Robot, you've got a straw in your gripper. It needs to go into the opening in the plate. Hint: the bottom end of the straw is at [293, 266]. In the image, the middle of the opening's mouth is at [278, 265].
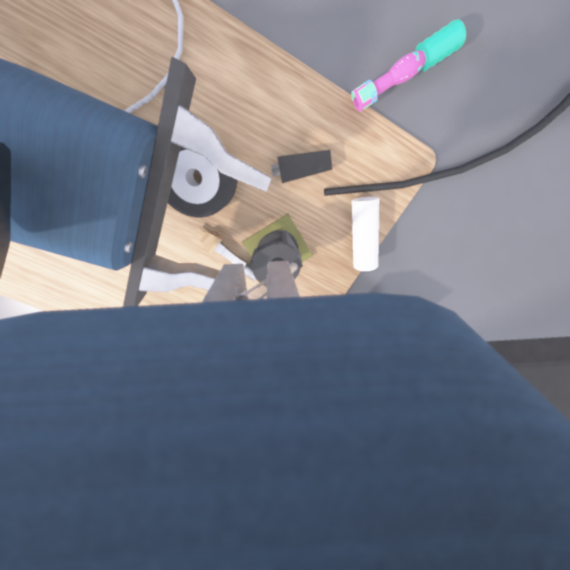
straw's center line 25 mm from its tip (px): [286, 271]
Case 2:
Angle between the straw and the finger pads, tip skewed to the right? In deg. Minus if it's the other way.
11
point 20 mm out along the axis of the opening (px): [277, 278]
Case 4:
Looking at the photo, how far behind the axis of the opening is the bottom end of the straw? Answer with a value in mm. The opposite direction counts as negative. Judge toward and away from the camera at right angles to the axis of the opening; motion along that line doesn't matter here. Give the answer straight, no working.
-0.1
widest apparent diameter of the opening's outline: 17 px
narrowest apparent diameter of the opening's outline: 16 px
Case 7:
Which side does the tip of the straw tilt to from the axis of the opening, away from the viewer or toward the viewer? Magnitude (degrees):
16° away
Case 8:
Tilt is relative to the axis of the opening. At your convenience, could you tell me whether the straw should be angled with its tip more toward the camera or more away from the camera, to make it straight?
Toward
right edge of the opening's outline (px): [286, 265]
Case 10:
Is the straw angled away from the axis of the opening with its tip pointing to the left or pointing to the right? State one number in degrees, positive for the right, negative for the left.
10
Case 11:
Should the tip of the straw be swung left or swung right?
It should be swung left.
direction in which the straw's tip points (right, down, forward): [0.18, -0.16, 0.97]
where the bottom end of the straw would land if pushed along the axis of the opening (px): [293, 265]
